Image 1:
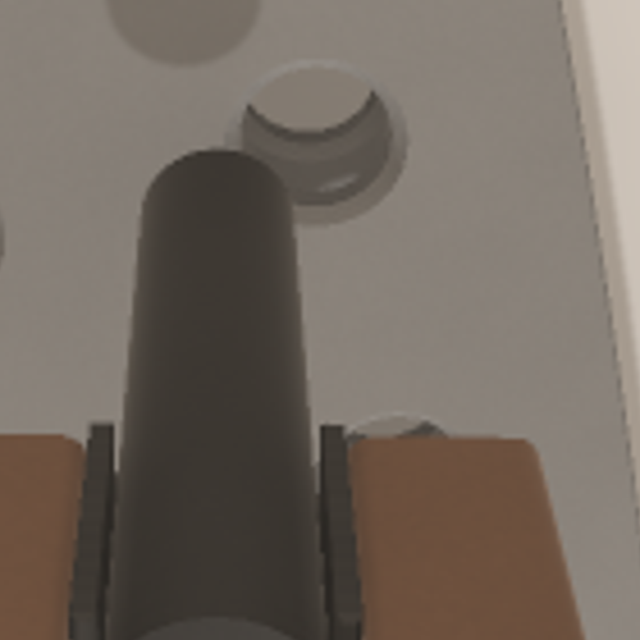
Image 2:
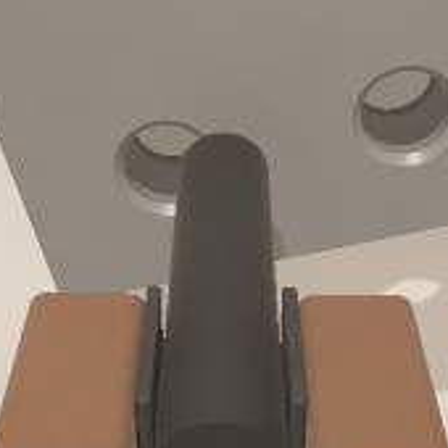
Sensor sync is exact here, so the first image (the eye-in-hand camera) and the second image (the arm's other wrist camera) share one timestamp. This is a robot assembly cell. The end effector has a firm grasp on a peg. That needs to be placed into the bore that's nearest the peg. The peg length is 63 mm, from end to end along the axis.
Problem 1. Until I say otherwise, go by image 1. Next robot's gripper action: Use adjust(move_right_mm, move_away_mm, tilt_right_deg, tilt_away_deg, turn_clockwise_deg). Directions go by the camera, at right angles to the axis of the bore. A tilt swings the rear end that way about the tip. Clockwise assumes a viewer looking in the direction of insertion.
adjust(9.0, -3.0, 0, 0, 0)
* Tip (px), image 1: (217, 219)
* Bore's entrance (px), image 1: (316, 144)
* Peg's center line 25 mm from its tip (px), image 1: (216, 367)
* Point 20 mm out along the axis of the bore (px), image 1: (327, 246)
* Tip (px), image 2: (223, 173)
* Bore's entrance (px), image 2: (167, 169)
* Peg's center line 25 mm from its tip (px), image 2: (222, 265)
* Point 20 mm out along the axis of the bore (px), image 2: (160, 234)
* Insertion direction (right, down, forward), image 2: [-0.02, -0.54, 0.84]
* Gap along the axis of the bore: 0.82 cm
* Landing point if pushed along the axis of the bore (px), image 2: (223, 149)
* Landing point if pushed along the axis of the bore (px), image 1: (217, 178)
